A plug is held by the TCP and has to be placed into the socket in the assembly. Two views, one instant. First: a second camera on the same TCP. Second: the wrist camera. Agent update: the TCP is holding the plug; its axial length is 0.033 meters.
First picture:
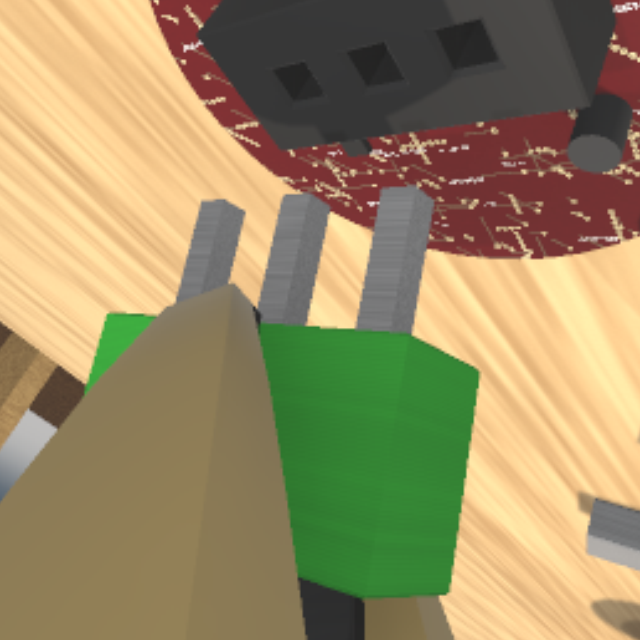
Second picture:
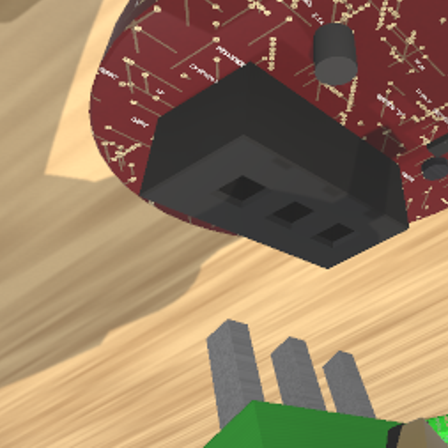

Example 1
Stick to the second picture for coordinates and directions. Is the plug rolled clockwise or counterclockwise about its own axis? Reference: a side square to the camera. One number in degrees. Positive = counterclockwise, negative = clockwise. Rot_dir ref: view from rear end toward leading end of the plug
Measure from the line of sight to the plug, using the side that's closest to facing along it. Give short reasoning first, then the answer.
Across its leading end, its midline runs from (278, 356) to (297, 338)
Square to the camera, that would run from (275, 353) to (300, 341)
So it's rolled about 33° counterclockwise
=> 33
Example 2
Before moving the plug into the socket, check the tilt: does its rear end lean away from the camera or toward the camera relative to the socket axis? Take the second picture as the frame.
Toward
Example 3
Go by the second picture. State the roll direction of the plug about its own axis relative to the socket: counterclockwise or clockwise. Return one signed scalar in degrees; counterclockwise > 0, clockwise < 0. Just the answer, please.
-2
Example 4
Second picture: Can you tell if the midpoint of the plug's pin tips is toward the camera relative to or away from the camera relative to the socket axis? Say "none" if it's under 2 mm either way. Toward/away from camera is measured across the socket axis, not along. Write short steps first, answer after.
The second picture: leading end at (288, 347), socket at (292, 216)
The first picture: leading end at (306, 200), socket at (373, 69)
Let g be the gap along the axis, d the offset away from the second picture's camera, and s the offset to the right in the second picture
s ≈ -0.5 mm
In the second picture it looks 18.1 mm out along the axis: 0.88 g + 0.48 d = 18.1
In the first picture it looks 0.5 mm across the axis (right is positive): -0.99 d + 0.16 s = 0.5
Solving: g = 20.9 mm, d = -0.6 mm
=> none
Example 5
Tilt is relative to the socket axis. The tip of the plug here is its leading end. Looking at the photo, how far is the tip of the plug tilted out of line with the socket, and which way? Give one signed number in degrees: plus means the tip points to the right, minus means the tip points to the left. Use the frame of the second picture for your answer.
-15°
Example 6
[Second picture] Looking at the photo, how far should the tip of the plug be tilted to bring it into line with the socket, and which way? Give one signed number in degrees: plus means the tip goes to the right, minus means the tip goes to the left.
15°
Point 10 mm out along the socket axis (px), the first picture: (341, 127)
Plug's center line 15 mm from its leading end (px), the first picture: (275, 344)
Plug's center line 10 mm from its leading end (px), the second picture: (307, 416)
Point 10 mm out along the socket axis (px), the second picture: (292, 273)
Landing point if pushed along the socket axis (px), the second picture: (289, 214)
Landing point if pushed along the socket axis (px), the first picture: (379, 68)
